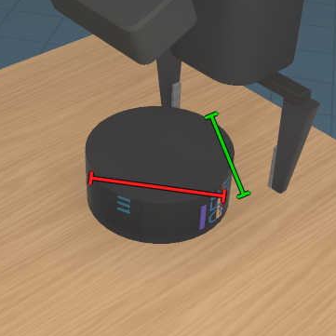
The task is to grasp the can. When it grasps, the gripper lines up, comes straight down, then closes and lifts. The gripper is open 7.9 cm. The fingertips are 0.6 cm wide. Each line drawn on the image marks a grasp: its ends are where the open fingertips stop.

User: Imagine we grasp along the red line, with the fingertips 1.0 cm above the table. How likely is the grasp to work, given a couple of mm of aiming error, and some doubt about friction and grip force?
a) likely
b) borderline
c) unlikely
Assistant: c
